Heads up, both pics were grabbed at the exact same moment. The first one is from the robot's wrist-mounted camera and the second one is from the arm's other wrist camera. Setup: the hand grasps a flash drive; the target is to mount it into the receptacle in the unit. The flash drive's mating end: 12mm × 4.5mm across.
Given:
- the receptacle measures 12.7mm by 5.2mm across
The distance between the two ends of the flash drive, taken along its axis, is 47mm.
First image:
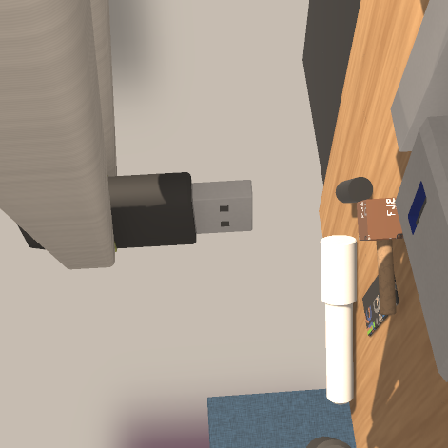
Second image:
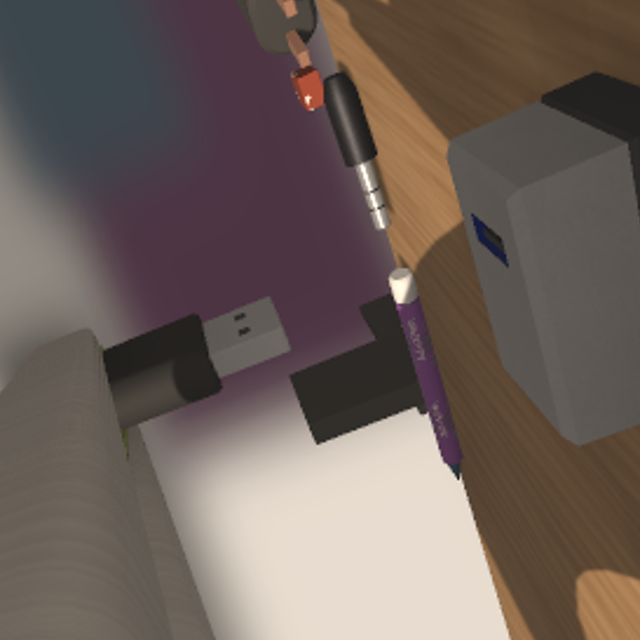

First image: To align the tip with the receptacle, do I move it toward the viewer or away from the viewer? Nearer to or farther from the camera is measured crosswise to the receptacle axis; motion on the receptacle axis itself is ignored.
Away
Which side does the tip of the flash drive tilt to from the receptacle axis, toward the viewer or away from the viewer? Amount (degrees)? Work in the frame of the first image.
1° toward
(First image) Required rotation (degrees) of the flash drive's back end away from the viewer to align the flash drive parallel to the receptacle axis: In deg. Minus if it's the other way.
-1
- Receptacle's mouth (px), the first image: (416, 208)
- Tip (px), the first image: (251, 205)
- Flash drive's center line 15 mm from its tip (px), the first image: (179, 210)
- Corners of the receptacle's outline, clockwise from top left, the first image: (421, 179), (427, 200), (412, 236), (407, 216)
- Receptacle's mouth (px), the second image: (489, 239)
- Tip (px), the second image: (280, 322)
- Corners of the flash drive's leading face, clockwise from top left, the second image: (269, 295), (282, 326), (291, 351), (278, 318)
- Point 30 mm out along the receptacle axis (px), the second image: (306, 315)
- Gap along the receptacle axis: 34.2 mm
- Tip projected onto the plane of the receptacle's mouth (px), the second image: (492, 233)
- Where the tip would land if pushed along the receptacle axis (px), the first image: (417, 194)
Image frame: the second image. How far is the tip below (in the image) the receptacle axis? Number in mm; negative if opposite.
-0.6
